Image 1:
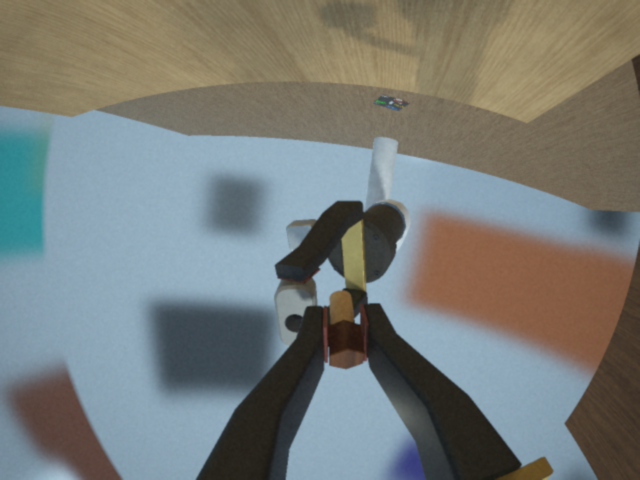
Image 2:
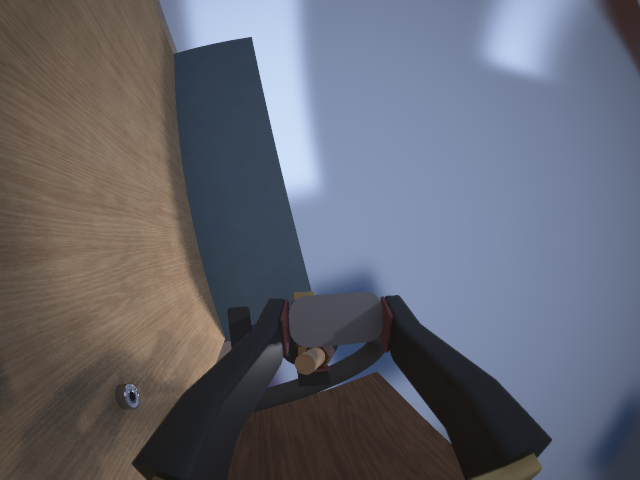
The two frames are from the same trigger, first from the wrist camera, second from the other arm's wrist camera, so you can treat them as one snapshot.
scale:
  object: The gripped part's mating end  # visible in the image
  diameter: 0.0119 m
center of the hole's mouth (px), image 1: [295, 323]
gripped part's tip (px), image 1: [340, 298]
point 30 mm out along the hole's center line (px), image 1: [289, 354]
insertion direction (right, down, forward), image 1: [0.03, -0.23, 0.97]
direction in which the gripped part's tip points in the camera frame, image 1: [-0.02, -0.54, 0.84]
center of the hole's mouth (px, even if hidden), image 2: [336, 315]
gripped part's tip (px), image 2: [304, 364]
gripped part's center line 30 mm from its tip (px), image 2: [319, 354]
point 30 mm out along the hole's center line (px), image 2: [330, 312]
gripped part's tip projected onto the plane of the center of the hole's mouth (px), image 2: [305, 366]
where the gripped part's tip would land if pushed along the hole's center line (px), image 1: [339, 294]
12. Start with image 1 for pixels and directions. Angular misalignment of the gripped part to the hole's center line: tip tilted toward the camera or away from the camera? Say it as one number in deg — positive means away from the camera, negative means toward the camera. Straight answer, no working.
-19
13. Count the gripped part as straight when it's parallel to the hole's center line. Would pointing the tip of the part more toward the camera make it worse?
Yes
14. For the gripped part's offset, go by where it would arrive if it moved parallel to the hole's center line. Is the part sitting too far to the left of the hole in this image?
No
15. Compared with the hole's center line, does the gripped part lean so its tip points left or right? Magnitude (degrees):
left, 4 degrees
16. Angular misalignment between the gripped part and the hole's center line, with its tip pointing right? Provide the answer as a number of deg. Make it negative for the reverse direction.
-4
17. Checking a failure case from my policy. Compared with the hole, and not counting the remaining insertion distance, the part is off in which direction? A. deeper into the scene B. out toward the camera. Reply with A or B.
B
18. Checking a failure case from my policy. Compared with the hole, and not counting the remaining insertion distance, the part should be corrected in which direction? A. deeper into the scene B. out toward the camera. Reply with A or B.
A
